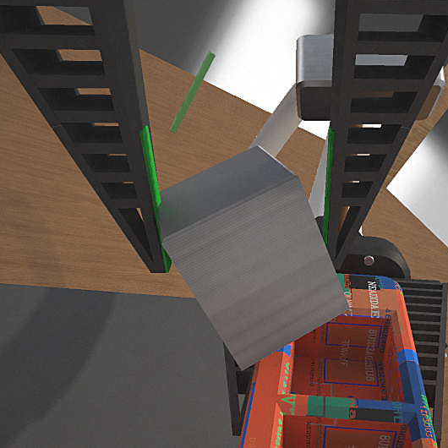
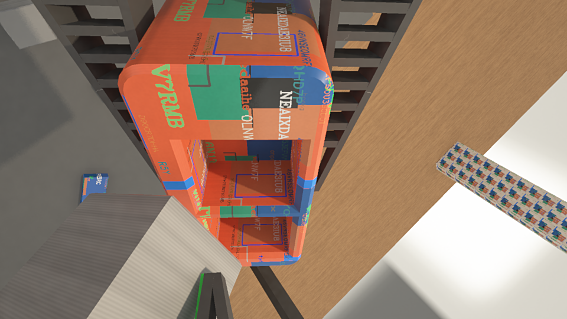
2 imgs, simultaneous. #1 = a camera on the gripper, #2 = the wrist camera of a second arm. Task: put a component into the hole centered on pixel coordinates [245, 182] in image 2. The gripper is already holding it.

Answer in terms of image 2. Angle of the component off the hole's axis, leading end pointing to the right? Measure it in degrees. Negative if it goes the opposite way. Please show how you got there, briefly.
Leading end at (169, 228)
20 mm back along its center line: (118, 307)
If it were straight, that would be at (148, 312)
The difference has a component of 33.4 px to the left
At about 4.98 px/mm, that's 33.4 / 4.98 = 6.7 mm
Its rear end leans asin(6.7 / 20) = 20° that way, so its leading end points to the right
Answer: 20
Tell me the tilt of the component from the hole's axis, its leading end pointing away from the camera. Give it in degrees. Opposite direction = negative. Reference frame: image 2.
-7
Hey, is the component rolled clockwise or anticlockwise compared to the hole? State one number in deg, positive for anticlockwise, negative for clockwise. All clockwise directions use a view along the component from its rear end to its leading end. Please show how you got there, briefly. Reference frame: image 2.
Across its leading end, its midline runs from (130, 194) to (200, 254)
Matched to the hole, that would run from (152, 198) to (182, 249)
So it's rolled about 26° anticlockwise
Answer: 26
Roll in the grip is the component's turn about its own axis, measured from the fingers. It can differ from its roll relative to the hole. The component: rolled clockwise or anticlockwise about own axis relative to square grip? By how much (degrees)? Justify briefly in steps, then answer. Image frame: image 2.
Across its leading end, its midline runs from (130, 194) to (200, 254)
Square in the fingers, that would run from (145, 196) to (187, 251)
So it's rolled about 18° anticlockwise
Answer: anticlockwise, 18 degrees
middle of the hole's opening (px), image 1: (344, 347)
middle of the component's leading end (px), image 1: (279, 307)
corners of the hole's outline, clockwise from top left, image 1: (295, 307), (391, 313), (405, 397), (285, 388)
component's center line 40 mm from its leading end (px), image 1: (218, 185)
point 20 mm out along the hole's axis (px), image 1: (349, 294)
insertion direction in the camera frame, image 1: [-0.03, 0.87, 0.49]
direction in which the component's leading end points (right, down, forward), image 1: [0.33, 0.81, 0.48]
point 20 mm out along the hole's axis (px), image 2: (241, 245)
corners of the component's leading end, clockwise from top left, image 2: (95, 192), (173, 195), (239, 261), (167, 249)
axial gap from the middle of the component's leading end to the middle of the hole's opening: 14.3 mm
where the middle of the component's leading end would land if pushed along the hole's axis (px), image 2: (180, 184)
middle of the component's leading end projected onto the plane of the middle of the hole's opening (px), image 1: (279, 344)
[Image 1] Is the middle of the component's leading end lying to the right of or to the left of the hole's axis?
left
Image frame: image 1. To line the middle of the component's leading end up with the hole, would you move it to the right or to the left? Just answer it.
right
